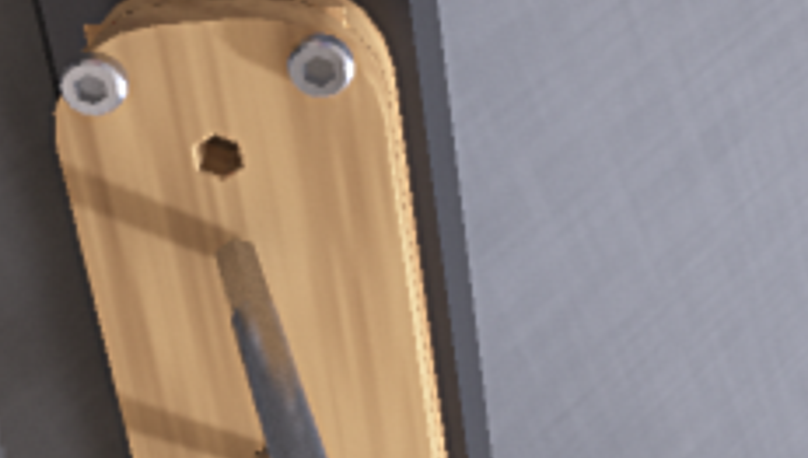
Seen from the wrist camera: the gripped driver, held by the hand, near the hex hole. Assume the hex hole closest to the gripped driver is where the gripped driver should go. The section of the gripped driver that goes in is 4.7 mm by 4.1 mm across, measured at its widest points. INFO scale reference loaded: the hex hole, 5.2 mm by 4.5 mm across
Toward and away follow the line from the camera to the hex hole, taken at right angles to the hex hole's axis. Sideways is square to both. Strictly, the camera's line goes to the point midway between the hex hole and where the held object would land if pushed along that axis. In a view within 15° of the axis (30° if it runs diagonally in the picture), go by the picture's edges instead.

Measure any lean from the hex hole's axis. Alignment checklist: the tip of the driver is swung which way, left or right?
left
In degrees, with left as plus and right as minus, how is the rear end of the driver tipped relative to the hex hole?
-21°
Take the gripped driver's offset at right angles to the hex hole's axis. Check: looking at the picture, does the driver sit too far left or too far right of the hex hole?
Too far right
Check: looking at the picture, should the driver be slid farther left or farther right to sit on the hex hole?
Farther left
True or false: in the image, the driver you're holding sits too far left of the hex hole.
False
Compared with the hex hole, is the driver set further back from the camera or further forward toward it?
Further back
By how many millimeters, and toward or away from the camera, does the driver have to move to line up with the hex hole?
10.4 mm toward the camera.
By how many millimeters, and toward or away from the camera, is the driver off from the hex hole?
10.4 mm away from the camera.
